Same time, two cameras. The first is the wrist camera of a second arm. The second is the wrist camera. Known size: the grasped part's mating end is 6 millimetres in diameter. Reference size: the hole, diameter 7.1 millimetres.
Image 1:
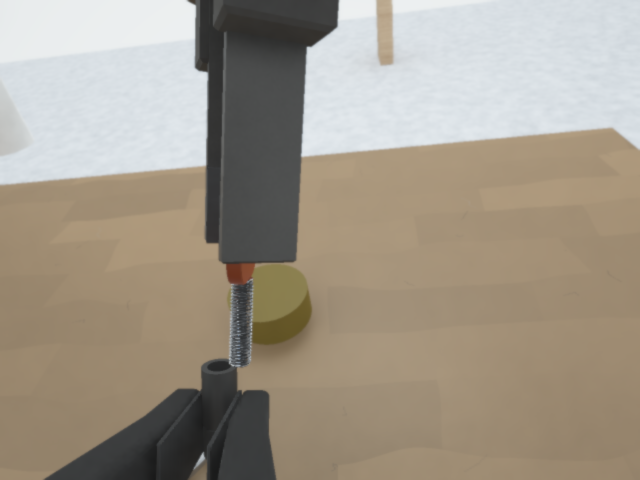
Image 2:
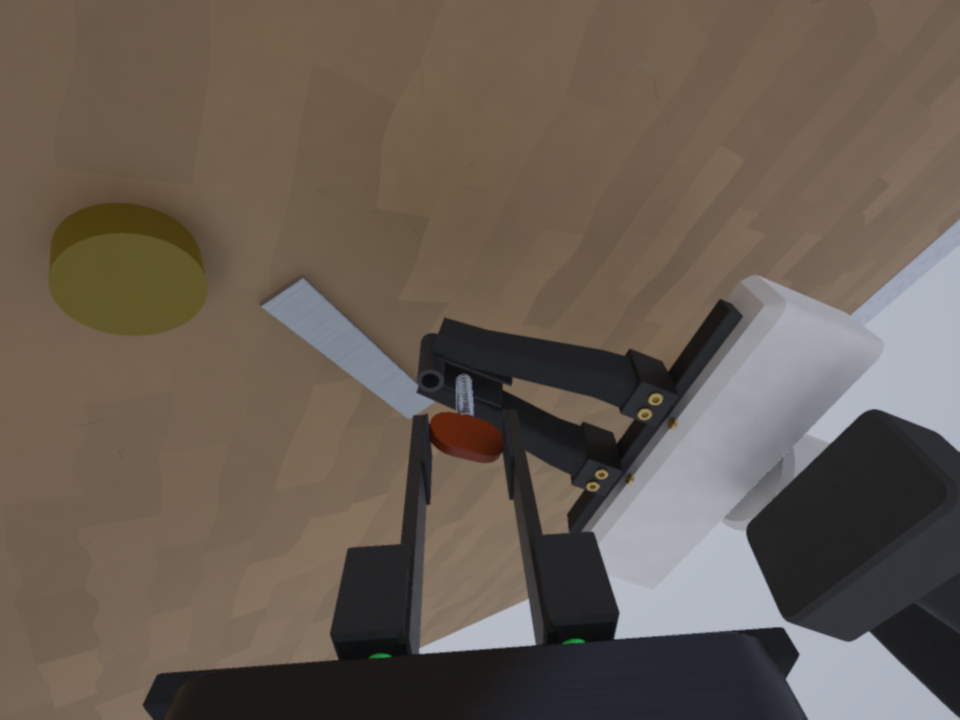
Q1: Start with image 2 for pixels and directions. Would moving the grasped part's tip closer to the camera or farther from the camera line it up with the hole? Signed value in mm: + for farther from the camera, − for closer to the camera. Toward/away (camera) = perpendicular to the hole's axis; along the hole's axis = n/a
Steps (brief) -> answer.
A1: Image 2: tip at (463, 380), hole at (430, 381)
Image 1: tip at (239, 363), hole at (219, 366)
Let g be the gap along the axis, d the offset away from image 2's camera, and s the offset to the right in image 2
s ≈ 12.7 mm
In image 2 it looks -0.9 mm out along the axis: 0.59 g + 0.81 d - 0.05 s = -0.9
In image 1 it looks 0.3 mm out along the axis: 0.91 g - 0.03 d - 0.42 s = 0.3
Solving: g = 6.0 mm, d = -4.7 mm
So: 4.7
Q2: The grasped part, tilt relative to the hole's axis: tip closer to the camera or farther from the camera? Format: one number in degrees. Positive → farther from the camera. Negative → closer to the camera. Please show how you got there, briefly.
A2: If it were straight, the grasped part would be seen about 36° from end-on
It's seen about 33° from end-on
Its rear end leans 36 - 33 = 3° closer to the camera, so its tip points farther from the camera
So: 3
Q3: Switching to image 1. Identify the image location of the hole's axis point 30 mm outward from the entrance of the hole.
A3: (216, 269)
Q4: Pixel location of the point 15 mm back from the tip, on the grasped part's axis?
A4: (241, 310)
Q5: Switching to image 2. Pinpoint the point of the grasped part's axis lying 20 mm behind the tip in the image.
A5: (465, 412)
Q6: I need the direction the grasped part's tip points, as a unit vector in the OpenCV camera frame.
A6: [-0.06, -0.51, 0.86]
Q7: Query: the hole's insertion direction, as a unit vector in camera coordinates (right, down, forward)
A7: [-0.05, -0.55, 0.83]
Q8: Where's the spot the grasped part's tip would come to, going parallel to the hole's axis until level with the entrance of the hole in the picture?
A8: (463, 371)
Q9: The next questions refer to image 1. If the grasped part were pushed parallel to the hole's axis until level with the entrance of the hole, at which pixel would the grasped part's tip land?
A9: (240, 383)
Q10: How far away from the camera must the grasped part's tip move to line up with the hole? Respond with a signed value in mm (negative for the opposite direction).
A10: 12.3
